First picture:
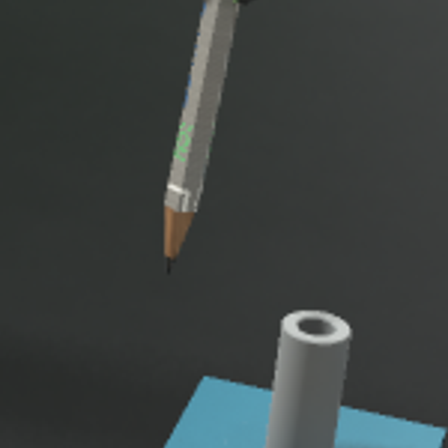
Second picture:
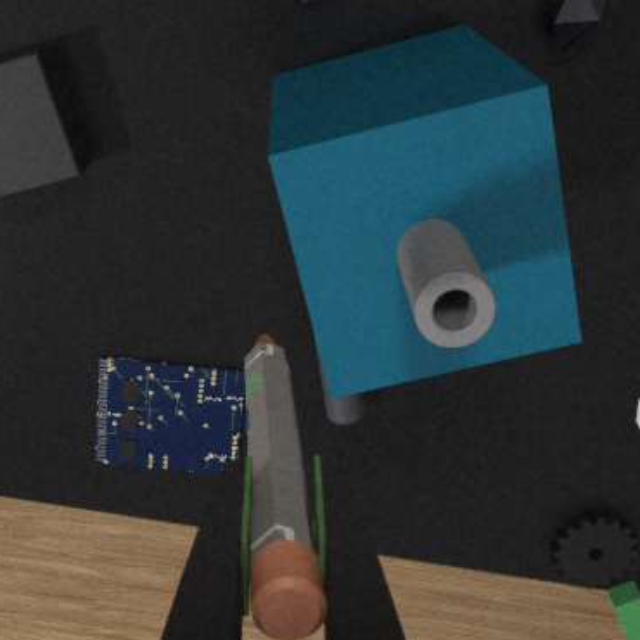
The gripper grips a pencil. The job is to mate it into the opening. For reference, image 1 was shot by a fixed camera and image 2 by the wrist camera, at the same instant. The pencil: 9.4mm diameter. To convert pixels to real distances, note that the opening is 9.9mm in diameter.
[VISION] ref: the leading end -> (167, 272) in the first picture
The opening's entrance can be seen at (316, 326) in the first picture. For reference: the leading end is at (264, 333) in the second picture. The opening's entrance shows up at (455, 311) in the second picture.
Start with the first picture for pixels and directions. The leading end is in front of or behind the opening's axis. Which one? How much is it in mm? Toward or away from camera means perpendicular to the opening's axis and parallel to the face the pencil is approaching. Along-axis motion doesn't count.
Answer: Behind, 14.1 mm

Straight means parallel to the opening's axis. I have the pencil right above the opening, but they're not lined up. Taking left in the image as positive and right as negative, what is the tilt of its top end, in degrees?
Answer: -4°

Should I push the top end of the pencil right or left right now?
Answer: Left

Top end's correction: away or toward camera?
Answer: toward

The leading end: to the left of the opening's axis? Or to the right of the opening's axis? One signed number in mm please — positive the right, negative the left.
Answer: -40.4

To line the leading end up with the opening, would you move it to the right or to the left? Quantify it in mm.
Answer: Right, 40.4 mm
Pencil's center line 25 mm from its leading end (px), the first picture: (185, 185)
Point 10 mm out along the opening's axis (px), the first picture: (321, 292)
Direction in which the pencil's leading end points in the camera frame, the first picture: [-0.19, 0.91, 0.37]
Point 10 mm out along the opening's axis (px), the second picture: (462, 328)
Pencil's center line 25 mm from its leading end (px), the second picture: (267, 373)
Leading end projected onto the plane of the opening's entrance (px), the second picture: (264, 328)
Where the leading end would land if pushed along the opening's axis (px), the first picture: (166, 282)

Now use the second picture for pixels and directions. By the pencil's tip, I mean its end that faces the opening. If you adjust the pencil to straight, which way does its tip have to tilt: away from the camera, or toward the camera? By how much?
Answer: Toward the camera, 4 degrees
